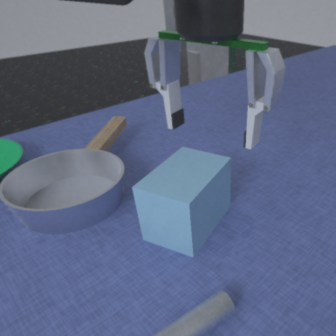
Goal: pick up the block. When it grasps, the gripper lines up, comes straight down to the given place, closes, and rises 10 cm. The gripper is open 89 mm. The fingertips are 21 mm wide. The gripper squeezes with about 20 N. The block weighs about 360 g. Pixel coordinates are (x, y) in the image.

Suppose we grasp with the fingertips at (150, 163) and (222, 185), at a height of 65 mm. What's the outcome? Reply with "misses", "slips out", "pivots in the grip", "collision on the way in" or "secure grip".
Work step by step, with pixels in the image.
Way in: clear.
The fingers overlap it by 4 mm from their tips.
Width at the pads: 63 mm
Once gripped, the pads press on it head-on.
Weight: about 360 g
Center of mass: (187, 198), 2 mm horizontally from the middle of where it's gripped
The pads can hold that.
Answer: secure grip
